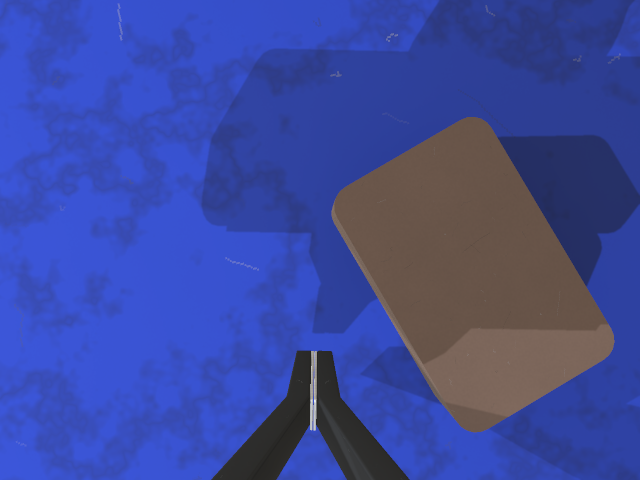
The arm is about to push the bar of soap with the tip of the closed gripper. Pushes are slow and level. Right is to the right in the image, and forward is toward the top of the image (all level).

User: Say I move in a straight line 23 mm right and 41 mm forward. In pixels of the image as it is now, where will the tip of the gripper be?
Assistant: (382, 241)

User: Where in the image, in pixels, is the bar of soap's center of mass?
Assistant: (460, 271)

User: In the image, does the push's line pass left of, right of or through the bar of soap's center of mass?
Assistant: Left of it

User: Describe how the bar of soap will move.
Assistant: It slides, and turns clockwise by about 20° (seen from above).

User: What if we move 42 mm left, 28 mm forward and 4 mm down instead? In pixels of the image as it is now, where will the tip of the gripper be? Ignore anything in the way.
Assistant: (190, 279)

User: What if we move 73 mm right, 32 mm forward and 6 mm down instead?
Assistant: (523, 268)

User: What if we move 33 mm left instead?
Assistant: (216, 365)

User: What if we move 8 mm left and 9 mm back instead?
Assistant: (291, 391)
